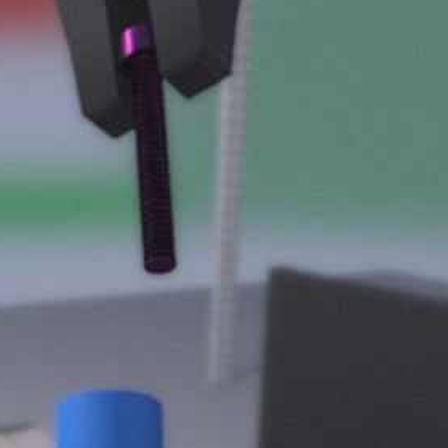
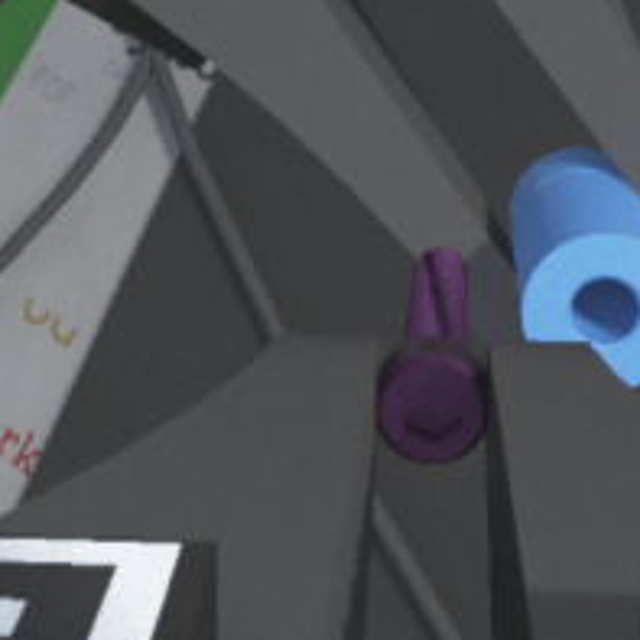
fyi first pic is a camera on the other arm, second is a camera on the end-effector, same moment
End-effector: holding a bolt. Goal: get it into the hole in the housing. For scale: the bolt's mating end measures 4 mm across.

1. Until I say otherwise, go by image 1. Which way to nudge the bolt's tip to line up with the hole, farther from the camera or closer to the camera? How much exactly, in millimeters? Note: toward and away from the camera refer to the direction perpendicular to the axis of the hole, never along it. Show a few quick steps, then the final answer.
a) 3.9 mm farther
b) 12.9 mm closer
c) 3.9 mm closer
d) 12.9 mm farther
Image 1: tip at (160, 268), hole at (109, 409)
Image 2: tip at (440, 273), hole at (605, 312)
Let g be the gap along the axis, d the offset away from image 1's camera, and s the offset to the right in image 1
s ≈ 6.3 mm
In image 1 it looks 15.4 mm out along the axis: 0.94 g - 0.35 d + 0.01 s = 15.4
In image 2 it looks -5.5 mm out along the axis: 0.33 g + 0.88 d + 0.33 s = -5.5
Solving: g = 11.5 mm, d = -12.9 mm
Final answer: d
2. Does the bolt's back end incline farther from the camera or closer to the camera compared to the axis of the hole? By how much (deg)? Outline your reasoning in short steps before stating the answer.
Tip at (160, 268)
30 mm back along its center line: (144, 42)
If it were straight, that would be at (151, 52)
The difference has a component of 10.9 px closer to the camera
At about 6.15 px/mm, that's 10.9 / 6.15 = 1.8 mm
Its back end leans asin(1.8 / 30) = 3° that way, so its tip points farther from the camera
Final answer: Closer, 3°
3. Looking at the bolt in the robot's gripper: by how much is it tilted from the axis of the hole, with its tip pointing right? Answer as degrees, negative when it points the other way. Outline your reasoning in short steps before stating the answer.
Tip at (160, 268)
30 mm back along its center line: (144, 42)
If it were straight, that would be at (151, 52)
The difference has a component of 6.6 px left
At about 8.27 px/mm, that's 6.6 / 8.27 = 0.8 mm
Its back end leans asin(0.8 / 30) = 2° that way, so its tip points right
Final answer: 2
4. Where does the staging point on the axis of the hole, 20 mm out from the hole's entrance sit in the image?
(106, 263)
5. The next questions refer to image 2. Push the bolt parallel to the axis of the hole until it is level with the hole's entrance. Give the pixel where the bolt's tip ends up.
(440, 227)
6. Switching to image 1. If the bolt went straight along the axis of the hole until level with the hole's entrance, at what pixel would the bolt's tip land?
(164, 364)
